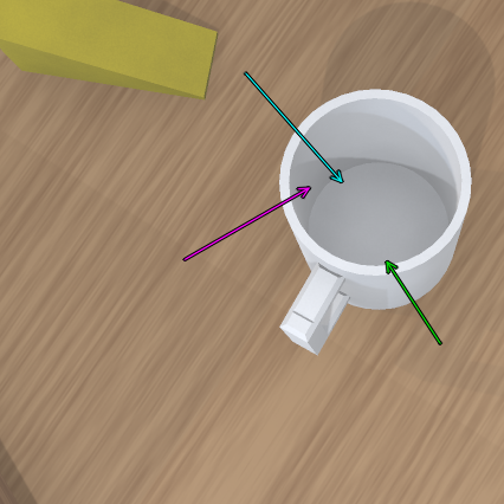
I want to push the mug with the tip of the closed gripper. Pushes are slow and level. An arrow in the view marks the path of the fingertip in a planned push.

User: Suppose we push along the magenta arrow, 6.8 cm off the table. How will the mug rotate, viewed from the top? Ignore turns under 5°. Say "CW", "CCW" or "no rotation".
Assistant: CW
